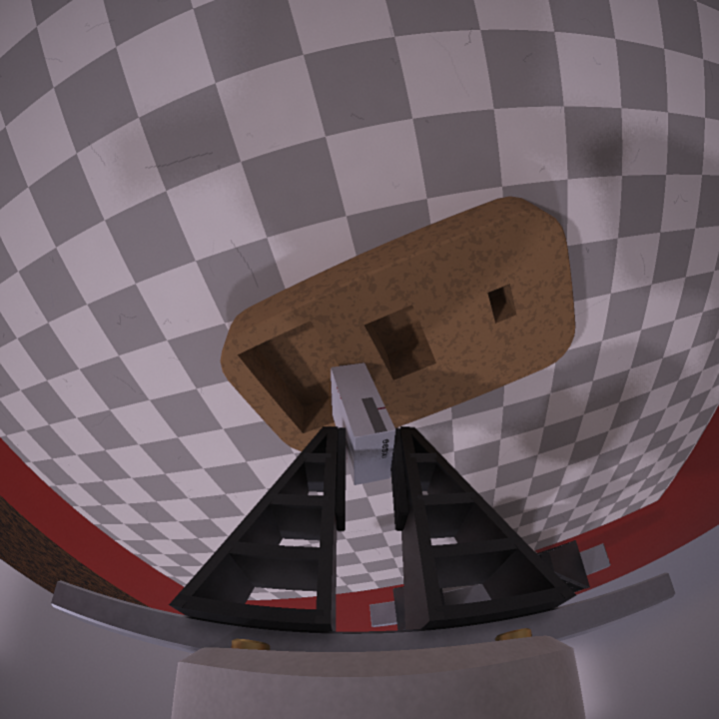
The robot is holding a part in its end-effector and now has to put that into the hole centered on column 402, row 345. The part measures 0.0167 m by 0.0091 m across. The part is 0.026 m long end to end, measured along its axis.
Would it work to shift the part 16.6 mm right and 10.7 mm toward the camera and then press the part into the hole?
Not yet. Tilt the part's rear end 10° left and 2° away from the camera, pivoting on its tip. Roll it 26° counterclockwise, as seen from its rear end. Then make that move, and guide it straight in.
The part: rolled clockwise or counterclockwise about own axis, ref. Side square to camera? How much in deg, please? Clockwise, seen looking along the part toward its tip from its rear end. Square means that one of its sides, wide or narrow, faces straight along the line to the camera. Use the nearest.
15° clockwise
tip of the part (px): [347, 389]
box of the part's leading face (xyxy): [330, 362, 364, 414]
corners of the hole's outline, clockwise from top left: [363, 325], [412, 304], [436, 363], [393, 380]
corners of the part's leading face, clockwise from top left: [330, 367], [364, 362], [363, 409], [332, 414]
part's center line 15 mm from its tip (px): [361, 426]
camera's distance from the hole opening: 9.9 cm
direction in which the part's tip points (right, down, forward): [-0.25, -0.54, 0.80]
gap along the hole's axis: 1.4 mm
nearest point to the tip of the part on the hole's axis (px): [403, 348]
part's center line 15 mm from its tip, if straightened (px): [351, 430]
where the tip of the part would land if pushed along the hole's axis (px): [347, 386]
